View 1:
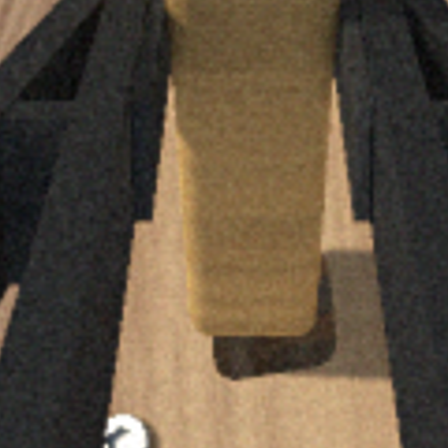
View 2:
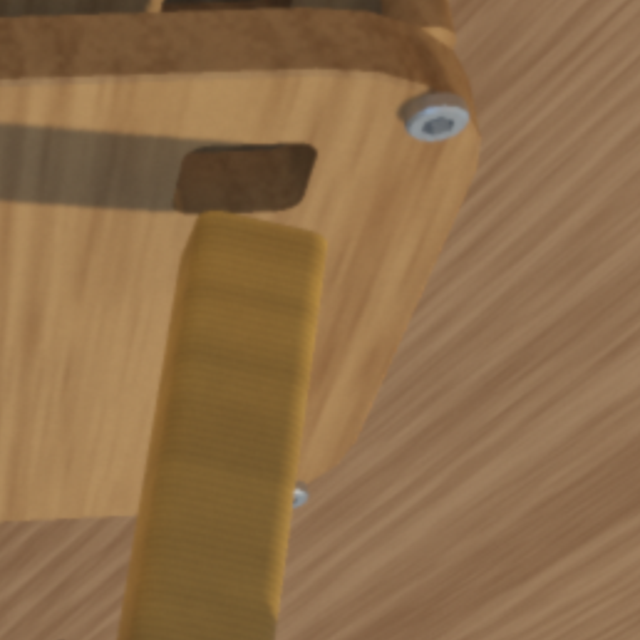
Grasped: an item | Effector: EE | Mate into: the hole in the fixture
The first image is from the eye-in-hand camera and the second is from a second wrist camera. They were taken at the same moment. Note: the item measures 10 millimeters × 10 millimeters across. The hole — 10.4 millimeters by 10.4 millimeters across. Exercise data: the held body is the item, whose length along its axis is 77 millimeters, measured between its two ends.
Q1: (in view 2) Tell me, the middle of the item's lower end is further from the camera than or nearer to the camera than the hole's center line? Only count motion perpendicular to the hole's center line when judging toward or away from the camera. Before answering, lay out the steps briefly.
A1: View 2: tip at [252, 252], hole at [243, 179]
View 1: tip at [252, 276], hole at [271, 312]
Let g be the gap along the axis, d the offset away from view 2's camera, and s the offset to the right in view 2
s ≈ -0.1 mm
In view 2 it looks 5.6 mm out along the axis: 0.87 g + 0.5 d = 5.6
In view 1 it looks 3.2 mm out along the axis: 0.43 g + 0.87 d + 0.22 s = 3.2
Solving: g = 6.0 mm, d = 0.7 mm
=> Further
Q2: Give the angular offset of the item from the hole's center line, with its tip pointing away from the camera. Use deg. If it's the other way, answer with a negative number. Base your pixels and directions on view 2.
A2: 3
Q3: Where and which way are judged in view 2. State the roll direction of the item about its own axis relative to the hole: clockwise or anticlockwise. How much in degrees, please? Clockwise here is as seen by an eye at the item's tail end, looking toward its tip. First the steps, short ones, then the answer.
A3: Across its tip, its midline runs from [188, 238] to [316, 266]
Matched to the hole, that would run from [187, 240] to [317, 264]
So it's rolled about 4° clockwise
=> Clockwise, 4°
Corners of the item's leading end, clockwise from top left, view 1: [191, 219], [313, 219], [316, 336], [188, 336]
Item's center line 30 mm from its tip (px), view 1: [252, 81]
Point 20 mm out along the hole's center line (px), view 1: [206, 210]
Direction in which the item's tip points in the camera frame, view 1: [0.00, 0.62, 0.79]
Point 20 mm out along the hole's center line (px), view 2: [277, 415]
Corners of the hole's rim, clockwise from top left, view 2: [185, 146], [322, 141], [299, 210], [169, 215]
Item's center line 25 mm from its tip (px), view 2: [207, 554]
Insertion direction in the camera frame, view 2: [-0.07, -0.88, 0.46]
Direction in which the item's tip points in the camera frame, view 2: [0.18, -0.87, 0.46]
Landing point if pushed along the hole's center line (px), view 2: [242, 184]
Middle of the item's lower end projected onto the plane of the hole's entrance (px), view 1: [270, 305]
